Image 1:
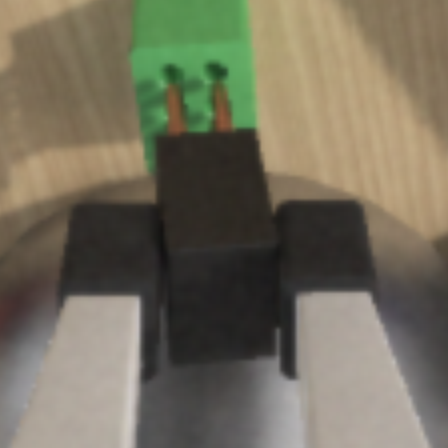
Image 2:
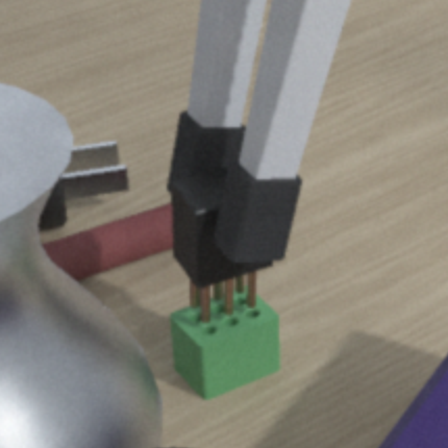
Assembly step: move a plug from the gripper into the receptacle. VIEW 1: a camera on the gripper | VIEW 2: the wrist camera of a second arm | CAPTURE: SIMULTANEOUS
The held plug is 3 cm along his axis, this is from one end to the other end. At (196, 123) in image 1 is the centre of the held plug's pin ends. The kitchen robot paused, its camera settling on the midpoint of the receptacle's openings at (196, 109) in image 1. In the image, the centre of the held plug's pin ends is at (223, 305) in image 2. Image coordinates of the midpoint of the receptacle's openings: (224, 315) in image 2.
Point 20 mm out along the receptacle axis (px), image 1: (195, 225)
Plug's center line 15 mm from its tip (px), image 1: (208, 210)
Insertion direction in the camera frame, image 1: [-0.02, -0.53, 0.85]
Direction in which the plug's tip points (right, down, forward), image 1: [-0.12, -0.53, 0.84]
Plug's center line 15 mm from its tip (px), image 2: (222, 246)
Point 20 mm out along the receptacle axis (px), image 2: (219, 232)
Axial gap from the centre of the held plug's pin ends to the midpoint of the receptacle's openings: 3 mm
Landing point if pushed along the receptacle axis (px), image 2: (223, 315)
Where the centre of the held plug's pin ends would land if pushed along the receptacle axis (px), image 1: (196, 110)

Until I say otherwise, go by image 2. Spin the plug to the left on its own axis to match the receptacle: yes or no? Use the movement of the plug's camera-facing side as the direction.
No

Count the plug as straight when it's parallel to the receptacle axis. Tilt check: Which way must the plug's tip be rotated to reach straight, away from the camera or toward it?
The tip must be rotated 5.2° toward the camera.

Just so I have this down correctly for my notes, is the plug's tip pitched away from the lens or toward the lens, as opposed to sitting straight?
Away
